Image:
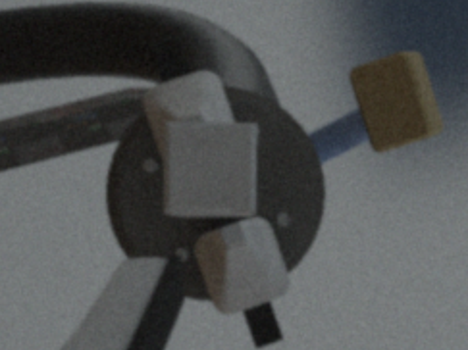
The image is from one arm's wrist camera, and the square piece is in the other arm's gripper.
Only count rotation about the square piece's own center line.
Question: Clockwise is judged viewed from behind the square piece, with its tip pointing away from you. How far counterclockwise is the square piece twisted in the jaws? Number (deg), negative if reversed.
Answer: 20

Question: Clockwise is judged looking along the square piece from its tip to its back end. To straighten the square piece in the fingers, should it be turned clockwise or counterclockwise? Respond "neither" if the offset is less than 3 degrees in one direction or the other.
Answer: counterclockwise

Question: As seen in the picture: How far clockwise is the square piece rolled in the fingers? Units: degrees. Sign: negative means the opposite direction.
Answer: 20

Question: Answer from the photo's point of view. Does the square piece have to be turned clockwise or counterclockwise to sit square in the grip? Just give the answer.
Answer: counterclockwise
